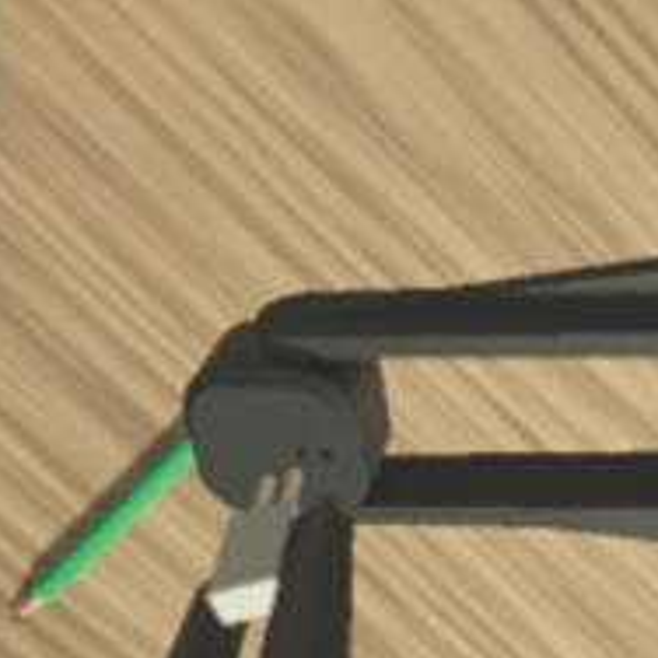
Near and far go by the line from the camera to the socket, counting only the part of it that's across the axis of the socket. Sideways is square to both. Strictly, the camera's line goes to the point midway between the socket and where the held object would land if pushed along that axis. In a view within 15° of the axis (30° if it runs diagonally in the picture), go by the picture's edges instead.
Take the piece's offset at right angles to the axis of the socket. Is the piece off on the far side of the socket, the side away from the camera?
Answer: No

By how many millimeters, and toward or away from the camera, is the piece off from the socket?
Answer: 17 mm toward the camera.

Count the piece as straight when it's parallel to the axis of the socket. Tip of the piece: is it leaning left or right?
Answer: Left.
